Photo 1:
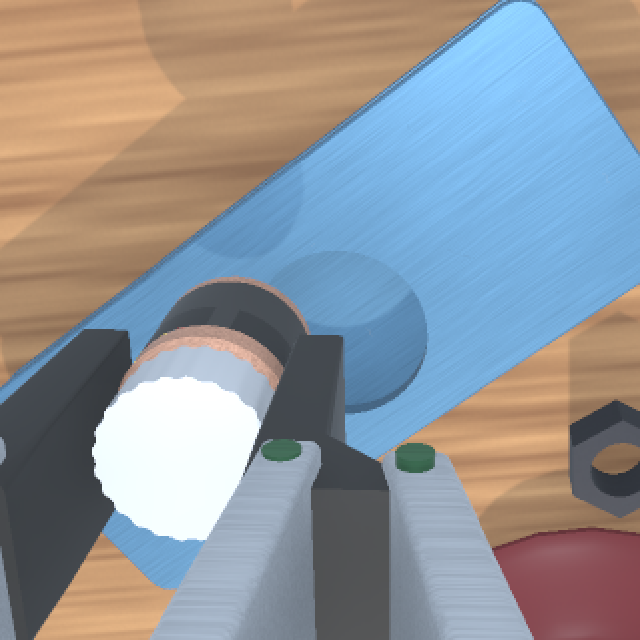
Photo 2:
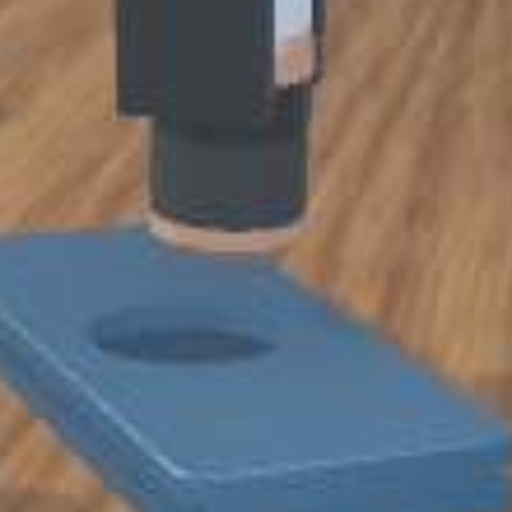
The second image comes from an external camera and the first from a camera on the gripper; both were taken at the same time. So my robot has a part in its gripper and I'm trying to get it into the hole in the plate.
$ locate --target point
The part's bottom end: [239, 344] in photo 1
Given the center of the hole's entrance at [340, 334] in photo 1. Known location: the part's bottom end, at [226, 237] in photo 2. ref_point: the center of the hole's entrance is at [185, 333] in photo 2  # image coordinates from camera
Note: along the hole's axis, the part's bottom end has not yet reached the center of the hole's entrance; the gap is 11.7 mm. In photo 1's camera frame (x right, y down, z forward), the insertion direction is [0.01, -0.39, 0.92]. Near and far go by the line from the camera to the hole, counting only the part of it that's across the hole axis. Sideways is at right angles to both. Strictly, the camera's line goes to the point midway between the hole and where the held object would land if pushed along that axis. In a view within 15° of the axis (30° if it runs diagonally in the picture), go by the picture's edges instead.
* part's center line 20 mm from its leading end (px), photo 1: [219, 386]
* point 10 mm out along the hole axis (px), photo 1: [334, 354]
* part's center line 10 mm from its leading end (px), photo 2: [228, 178]
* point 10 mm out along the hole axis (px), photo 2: [185, 273]
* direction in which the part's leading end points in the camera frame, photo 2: [-0.05, 0.86, 0.50]
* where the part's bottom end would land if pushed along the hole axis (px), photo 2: [225, 306]
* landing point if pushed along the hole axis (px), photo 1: [252, 321]

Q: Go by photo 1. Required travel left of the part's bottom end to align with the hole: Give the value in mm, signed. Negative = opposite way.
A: -16

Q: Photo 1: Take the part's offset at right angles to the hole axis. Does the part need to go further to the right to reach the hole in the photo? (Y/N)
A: Y

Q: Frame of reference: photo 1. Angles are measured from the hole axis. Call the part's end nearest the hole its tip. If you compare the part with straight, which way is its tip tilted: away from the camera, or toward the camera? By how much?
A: Away from the camera, 3 degrees

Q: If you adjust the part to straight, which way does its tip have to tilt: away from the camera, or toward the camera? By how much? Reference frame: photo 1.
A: Toward the camera, 3 degrees
